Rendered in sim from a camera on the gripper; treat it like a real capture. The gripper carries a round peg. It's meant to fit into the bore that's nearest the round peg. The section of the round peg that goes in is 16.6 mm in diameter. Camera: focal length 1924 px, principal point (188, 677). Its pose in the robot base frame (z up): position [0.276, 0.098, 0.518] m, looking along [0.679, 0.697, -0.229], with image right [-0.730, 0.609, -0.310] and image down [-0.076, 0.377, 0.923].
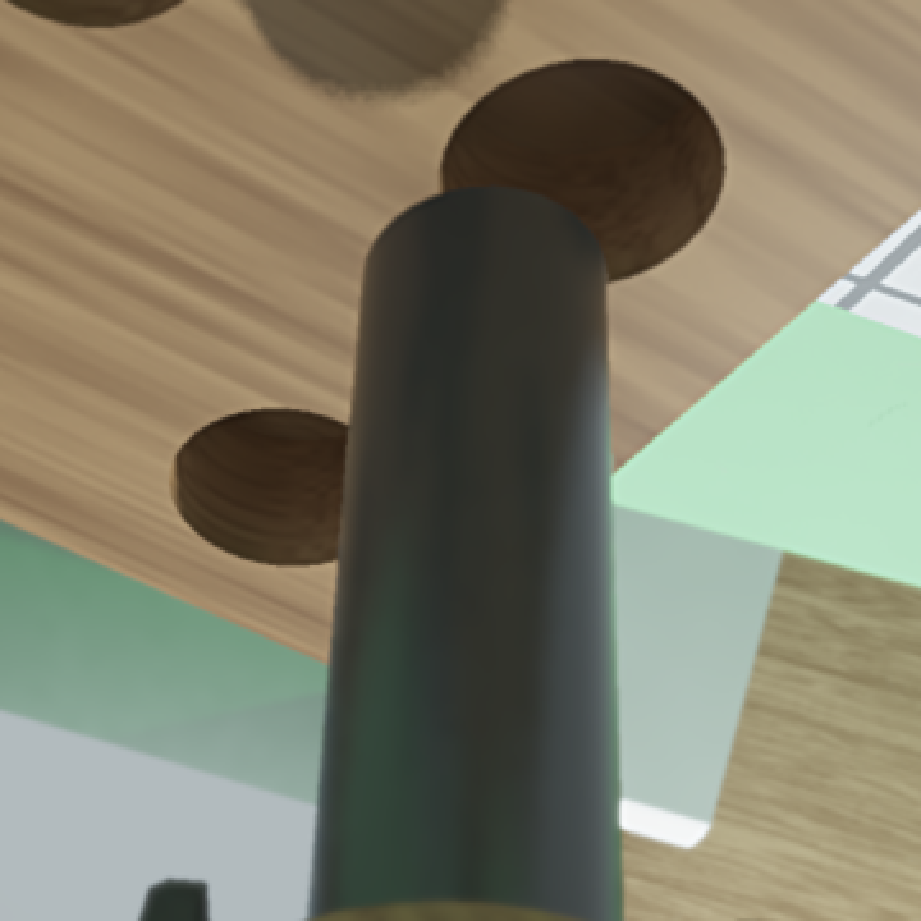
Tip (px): (483, 283)
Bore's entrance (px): (580, 179)
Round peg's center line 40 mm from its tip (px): (468, 761)
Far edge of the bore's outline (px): (576, 287)
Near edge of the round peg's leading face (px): (481, 186)
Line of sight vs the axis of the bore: 38°
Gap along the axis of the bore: 8.5 mm
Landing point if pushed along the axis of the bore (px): (485, 203)

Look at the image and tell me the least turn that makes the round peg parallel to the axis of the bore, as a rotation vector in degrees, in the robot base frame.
[0, 0, 0]

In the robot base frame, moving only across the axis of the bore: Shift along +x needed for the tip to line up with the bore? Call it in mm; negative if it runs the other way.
-6.2

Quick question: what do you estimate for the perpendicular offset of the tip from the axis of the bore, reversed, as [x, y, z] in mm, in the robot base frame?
[-6.2, 1.6, -2.3]

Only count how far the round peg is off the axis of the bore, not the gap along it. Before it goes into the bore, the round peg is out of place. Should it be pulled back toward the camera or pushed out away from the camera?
Pulled back

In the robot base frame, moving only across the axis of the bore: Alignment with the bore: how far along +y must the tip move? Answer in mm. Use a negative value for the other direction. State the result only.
1.6

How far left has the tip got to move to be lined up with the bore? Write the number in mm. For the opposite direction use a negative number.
-6.6

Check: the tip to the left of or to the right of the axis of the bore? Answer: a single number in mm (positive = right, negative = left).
-6.6
